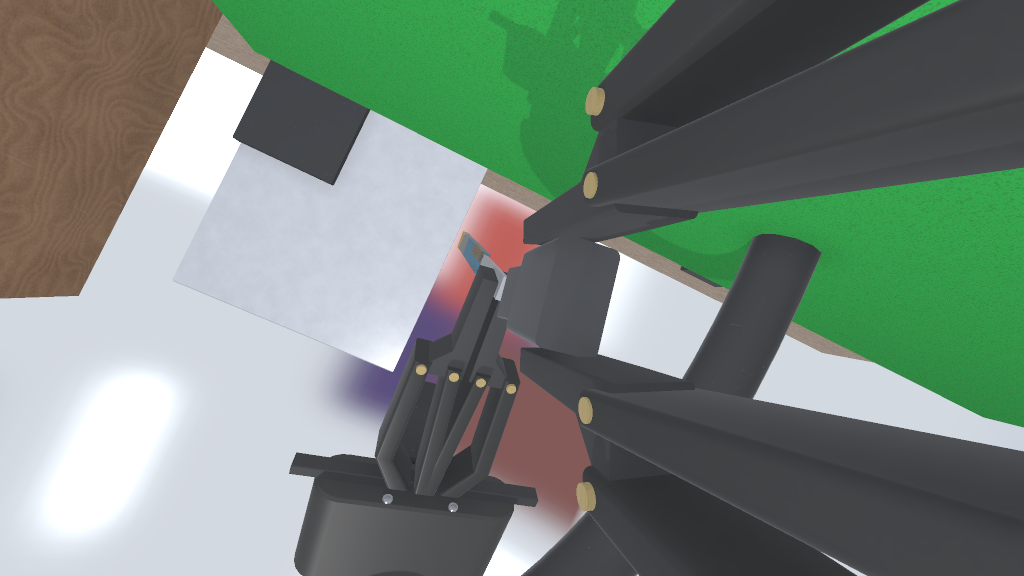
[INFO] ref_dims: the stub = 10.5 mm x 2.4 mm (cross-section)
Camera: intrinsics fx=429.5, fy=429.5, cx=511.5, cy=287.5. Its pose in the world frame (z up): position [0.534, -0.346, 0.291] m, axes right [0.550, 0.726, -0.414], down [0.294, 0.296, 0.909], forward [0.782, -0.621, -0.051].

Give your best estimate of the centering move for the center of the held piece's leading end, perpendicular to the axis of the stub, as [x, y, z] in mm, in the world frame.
[1.4, 0.3, 3.2]
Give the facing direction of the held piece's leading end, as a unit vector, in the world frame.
[0.60, -0.80, 0.08]
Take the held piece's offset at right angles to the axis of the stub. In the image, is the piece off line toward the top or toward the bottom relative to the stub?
Toward the top
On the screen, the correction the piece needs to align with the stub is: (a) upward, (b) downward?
(b) downward
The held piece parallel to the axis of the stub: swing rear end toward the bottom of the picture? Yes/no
Yes
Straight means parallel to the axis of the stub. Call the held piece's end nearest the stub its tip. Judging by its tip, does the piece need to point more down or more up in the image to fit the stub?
up
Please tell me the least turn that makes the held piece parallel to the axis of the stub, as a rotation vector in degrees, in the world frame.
[12, 9, -3]
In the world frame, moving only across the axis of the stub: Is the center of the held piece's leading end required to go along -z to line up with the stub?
No
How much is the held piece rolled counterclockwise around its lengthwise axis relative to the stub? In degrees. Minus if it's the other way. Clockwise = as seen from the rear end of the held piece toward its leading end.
3
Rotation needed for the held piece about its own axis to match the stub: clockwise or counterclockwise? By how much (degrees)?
3 degrees clockwise
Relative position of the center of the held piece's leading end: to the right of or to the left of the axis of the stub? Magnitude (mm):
0 mm
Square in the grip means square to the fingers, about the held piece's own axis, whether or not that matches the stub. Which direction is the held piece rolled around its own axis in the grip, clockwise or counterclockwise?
Clockwise
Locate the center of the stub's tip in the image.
(502, 288)
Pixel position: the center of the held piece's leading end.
(516, 295)
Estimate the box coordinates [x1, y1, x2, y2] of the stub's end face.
[495, 276, 509, 300]
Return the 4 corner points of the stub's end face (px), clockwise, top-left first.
(504, 276), (509, 278), (500, 300), (495, 299)
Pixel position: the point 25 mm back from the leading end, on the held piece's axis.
(539, 296)
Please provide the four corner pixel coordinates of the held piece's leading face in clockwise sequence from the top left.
(508, 267), (535, 274), (522, 323), (496, 316)
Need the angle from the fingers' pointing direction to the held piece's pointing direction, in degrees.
0
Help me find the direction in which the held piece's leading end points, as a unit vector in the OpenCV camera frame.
[-0.29, 0.01, 0.96]
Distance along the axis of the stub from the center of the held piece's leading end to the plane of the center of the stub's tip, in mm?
24 mm
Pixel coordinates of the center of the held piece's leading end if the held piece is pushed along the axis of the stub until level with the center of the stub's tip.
(502, 280)
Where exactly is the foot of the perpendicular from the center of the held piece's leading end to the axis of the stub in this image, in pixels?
(515, 304)
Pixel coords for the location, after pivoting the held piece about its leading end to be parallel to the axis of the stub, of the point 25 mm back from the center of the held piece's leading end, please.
(534, 316)
